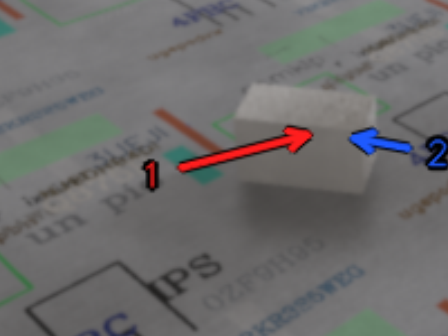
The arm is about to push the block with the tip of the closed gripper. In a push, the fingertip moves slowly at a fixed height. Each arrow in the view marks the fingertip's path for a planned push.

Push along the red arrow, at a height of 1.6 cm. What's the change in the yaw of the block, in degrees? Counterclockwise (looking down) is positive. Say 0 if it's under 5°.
-20
